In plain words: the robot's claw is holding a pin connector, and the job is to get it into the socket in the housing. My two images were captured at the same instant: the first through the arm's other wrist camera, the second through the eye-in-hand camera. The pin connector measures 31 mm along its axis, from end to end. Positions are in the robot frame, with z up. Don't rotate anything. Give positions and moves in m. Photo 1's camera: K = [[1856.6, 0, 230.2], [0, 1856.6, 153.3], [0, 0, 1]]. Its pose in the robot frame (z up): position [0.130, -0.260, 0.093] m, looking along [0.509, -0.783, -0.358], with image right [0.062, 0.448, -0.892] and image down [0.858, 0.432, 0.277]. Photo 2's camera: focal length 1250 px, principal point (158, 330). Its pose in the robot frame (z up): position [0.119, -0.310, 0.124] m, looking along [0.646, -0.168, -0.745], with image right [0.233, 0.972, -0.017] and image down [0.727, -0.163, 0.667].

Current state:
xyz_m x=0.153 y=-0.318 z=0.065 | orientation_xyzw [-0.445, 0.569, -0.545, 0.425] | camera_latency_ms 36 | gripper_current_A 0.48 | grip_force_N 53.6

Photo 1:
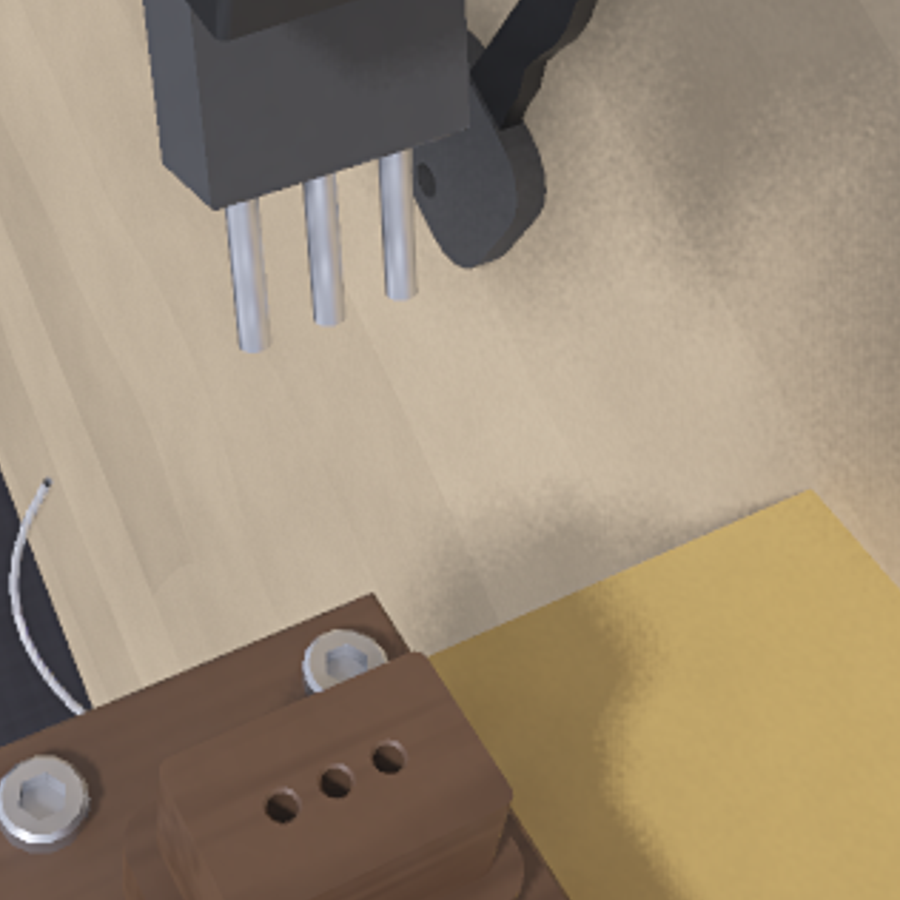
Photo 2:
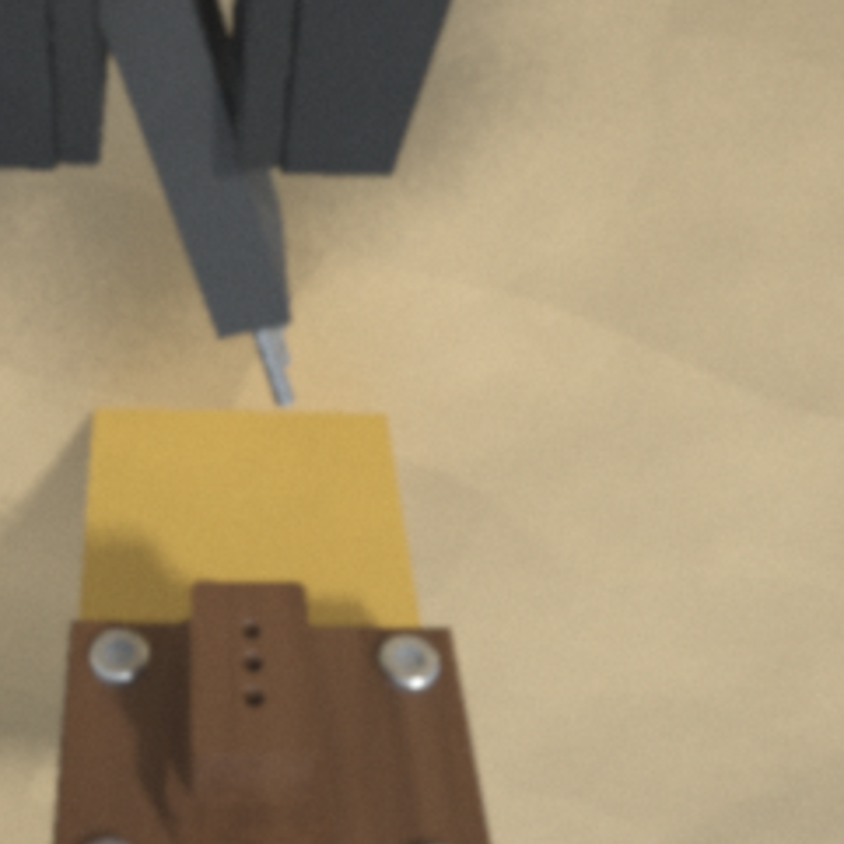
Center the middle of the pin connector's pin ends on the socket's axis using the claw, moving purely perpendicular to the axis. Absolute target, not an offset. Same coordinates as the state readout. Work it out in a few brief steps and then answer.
Now at x=0.153 y=-0.318 z=0.065
Move by x=0.000 y=0.001 z=-0.004
x: 0.153 + 0.000 = 0.153
y: -0.318 + 0.001 = -0.317
z: 0.065 - 0.004 = 0.061
=> x=0.153 y=-0.317 z=0.061
